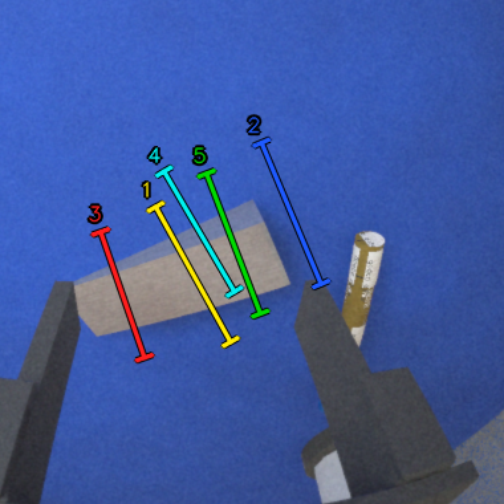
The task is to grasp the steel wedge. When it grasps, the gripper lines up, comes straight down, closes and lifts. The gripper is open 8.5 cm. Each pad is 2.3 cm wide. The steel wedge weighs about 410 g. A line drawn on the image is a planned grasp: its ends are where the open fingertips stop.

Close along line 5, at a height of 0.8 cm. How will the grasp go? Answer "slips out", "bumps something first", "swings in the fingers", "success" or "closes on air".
success
